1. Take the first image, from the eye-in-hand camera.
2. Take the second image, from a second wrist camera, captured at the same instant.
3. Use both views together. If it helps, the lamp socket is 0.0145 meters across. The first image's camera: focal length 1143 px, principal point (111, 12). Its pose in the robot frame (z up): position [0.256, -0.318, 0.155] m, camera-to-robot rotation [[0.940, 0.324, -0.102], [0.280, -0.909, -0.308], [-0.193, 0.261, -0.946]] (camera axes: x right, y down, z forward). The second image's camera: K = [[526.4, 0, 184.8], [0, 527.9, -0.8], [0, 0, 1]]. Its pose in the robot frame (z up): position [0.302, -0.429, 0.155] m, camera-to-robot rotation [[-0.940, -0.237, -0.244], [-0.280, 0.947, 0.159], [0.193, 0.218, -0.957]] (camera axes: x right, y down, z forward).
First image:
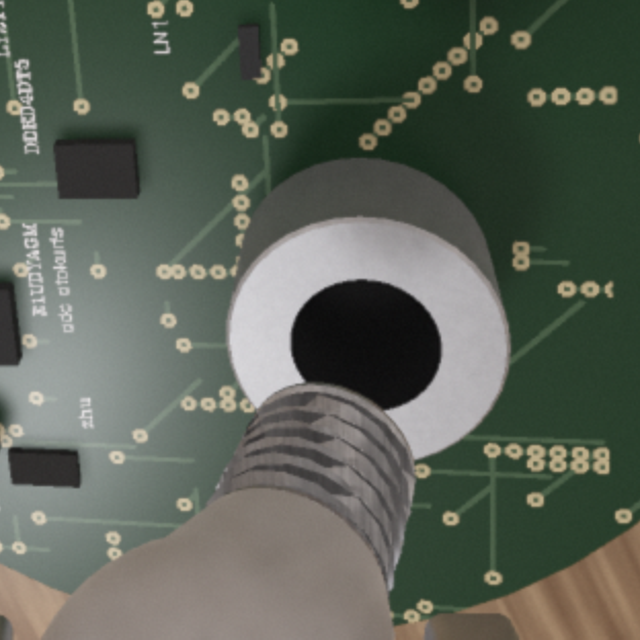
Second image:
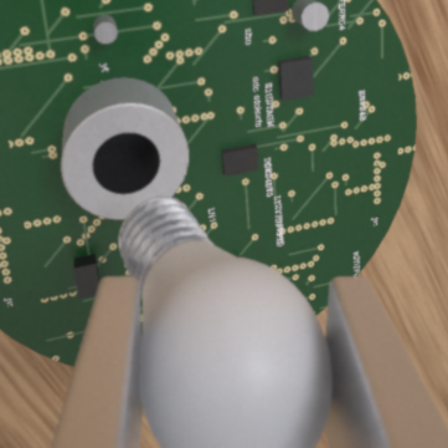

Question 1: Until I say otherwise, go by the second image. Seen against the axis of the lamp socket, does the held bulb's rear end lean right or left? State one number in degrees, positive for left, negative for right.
-12

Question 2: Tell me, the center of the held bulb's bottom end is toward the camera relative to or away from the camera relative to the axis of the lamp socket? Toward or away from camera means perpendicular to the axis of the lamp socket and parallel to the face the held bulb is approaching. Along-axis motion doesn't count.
Away

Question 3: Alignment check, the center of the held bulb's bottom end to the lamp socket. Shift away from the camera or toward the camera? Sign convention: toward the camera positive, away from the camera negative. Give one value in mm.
2
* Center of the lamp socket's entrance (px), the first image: (364, 346)
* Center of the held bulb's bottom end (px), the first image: (331, 454)
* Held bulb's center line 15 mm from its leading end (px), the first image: (282, 586)
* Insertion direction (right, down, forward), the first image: [0.19, -0.26, 0.95]
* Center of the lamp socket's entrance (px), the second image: (126, 163)
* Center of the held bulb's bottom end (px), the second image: (154, 230)
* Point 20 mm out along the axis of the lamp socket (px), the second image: (136, 222)
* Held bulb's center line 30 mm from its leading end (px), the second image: (235, 367)
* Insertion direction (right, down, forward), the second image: [-0.19, -0.22, 0.96]
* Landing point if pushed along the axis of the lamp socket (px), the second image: (141, 170)
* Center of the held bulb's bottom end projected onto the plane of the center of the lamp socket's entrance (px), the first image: (333, 324)
